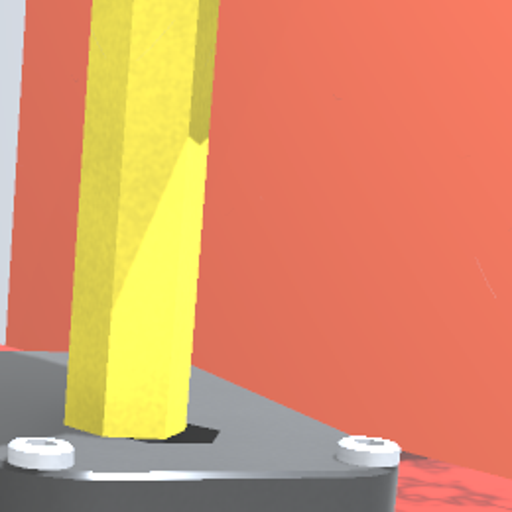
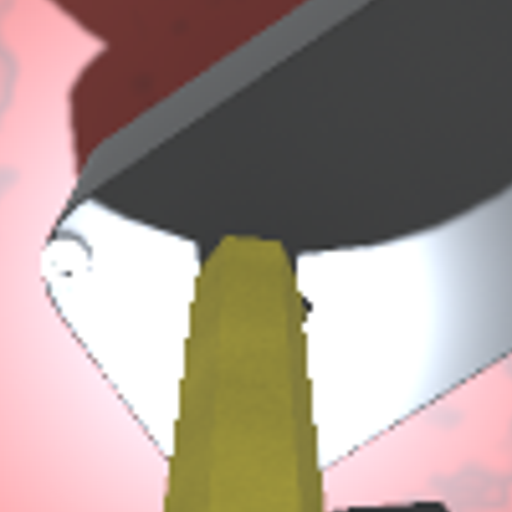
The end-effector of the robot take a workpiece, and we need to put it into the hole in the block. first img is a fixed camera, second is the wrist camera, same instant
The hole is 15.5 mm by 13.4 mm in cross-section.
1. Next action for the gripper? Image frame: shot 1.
Twist the workpiece 11 deg anticlockwise, as seen from its back end. Move the workpiece 4 mm to the right. Then push it straight in.
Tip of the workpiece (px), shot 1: [125, 427]
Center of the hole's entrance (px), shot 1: [158, 430]
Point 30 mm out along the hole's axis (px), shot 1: [178, 168]
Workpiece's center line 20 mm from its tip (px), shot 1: [137, 253]
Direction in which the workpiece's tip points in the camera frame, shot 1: [-0.07, 0.98, 0.19]
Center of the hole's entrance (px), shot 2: [254, 311]
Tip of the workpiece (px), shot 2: [247, 284]
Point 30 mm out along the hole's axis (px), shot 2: [255, 386]
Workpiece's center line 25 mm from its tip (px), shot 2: [247, 342]
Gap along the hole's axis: 0 mm
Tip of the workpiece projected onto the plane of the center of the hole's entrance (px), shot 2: [247, 284]
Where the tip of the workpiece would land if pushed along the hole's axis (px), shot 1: [124, 428]
